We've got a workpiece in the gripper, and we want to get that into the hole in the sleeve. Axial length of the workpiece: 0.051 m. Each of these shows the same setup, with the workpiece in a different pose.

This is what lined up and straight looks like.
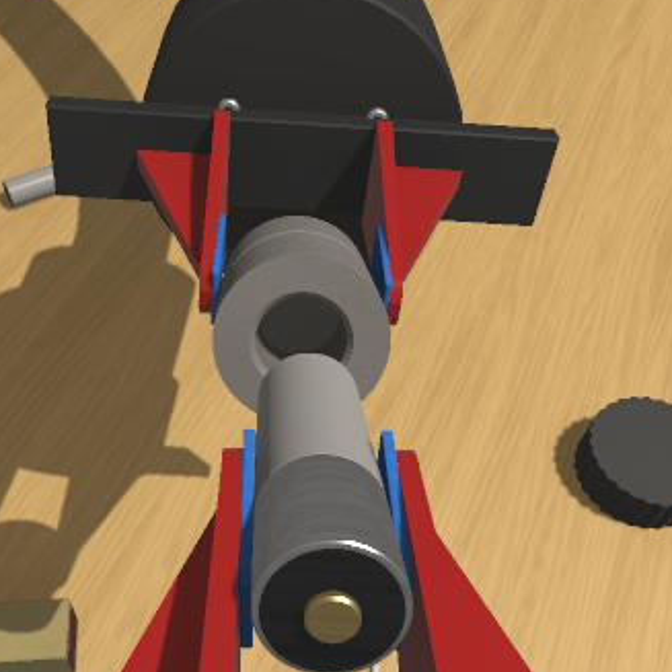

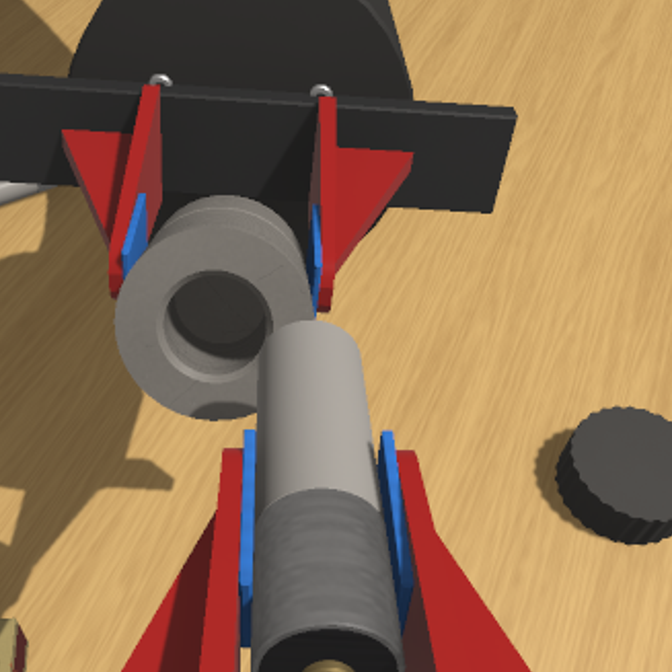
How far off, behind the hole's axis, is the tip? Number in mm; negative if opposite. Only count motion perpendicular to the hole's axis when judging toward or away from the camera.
1.0
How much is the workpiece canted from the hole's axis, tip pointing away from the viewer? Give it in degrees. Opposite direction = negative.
-17
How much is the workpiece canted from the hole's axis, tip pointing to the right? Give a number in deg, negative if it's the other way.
0
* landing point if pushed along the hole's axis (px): (305, 337)

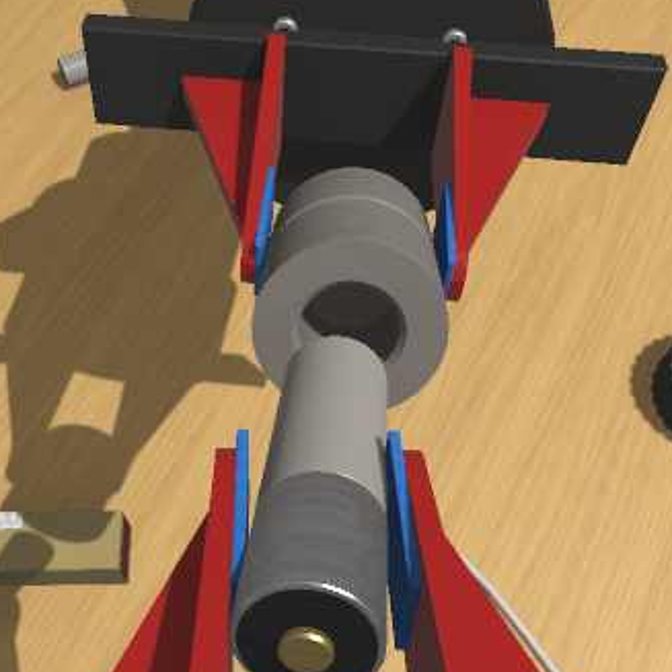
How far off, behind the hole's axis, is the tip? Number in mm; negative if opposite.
-0.1
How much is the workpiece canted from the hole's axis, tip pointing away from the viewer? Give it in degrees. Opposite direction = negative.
2
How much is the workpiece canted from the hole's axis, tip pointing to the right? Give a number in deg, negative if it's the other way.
2
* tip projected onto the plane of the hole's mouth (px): (337, 332)
